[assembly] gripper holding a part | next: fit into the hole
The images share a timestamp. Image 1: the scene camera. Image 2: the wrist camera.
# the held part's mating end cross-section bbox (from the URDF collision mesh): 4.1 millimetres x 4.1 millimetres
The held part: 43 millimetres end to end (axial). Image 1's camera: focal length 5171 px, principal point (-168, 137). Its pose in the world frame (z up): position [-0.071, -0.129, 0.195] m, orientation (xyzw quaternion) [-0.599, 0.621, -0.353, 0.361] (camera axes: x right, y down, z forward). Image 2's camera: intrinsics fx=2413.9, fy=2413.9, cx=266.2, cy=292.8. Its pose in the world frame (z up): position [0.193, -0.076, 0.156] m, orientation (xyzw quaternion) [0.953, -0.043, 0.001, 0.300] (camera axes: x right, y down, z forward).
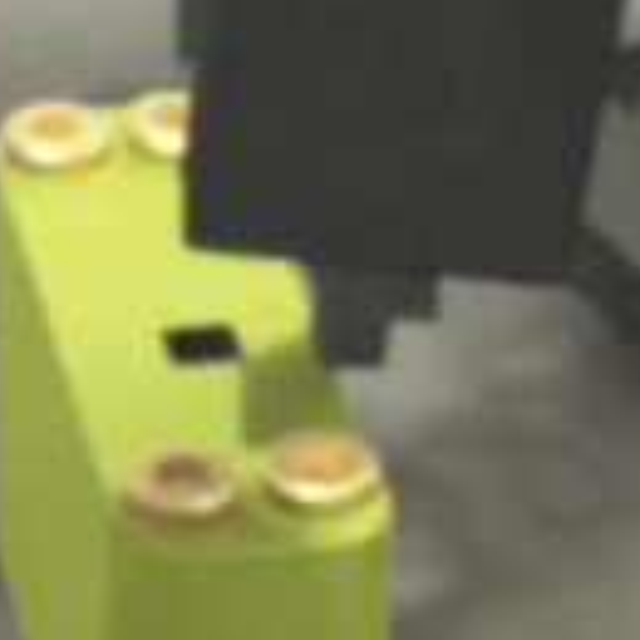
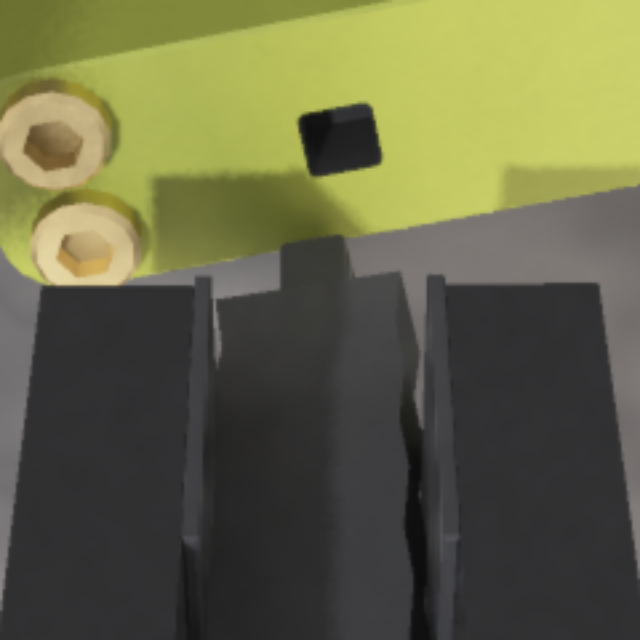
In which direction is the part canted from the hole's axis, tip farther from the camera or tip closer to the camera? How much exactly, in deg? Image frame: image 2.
Closer, 7 degrees
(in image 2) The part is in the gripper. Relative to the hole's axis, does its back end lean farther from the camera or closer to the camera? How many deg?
Farther, 7 degrees
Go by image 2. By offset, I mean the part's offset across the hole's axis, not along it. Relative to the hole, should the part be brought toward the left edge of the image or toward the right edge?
It should be brought toward the right edge.
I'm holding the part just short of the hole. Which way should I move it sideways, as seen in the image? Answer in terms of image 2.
Right.
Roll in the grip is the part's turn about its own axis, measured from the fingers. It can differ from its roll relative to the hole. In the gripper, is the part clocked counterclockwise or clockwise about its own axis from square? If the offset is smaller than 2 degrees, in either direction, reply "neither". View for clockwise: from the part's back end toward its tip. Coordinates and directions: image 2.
Counterclockwise
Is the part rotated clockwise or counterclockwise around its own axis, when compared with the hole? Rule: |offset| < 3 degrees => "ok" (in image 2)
ok
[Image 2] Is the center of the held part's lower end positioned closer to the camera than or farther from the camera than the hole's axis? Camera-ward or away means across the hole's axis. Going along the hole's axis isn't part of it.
Farther
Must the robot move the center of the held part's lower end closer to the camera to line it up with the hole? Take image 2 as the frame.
Yes
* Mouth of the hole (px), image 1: (202, 344)
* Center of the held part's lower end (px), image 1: (345, 350)
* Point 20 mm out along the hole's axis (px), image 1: (205, 53)
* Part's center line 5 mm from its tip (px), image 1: (357, 281)
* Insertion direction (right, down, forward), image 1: [0.02, 0.87, 0.49]
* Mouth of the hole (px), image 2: (340, 140)
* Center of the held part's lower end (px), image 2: (318, 261)
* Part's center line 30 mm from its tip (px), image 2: (319, 630)
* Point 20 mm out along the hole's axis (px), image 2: (359, 333)
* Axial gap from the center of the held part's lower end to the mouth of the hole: 0.5 mm
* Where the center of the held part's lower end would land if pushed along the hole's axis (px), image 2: (317, 257)
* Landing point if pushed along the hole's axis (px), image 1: (345, 357)
